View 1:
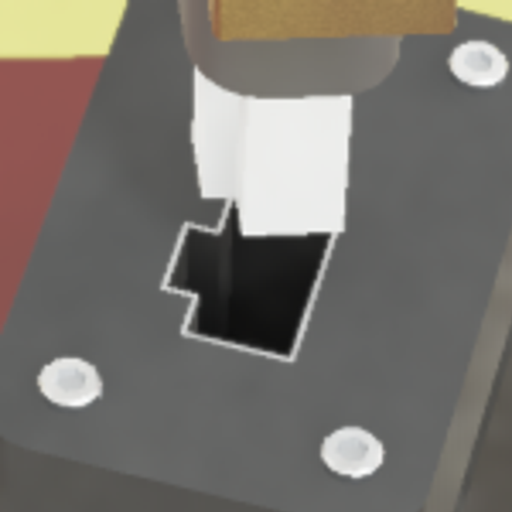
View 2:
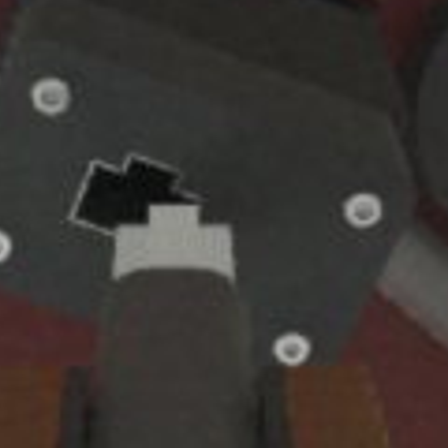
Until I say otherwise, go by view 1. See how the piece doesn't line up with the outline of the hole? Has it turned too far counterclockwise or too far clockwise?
counterclockwise

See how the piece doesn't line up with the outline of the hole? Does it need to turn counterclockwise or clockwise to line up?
clockwise

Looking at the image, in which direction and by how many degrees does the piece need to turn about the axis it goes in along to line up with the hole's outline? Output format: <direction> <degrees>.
clockwise 22

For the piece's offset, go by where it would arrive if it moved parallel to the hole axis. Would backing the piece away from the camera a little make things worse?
Yes

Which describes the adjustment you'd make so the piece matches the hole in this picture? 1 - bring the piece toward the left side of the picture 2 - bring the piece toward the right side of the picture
1

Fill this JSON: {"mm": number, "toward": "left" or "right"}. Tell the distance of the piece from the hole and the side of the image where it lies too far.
{"mm": 1, "toward": "right"}

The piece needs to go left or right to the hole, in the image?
Left
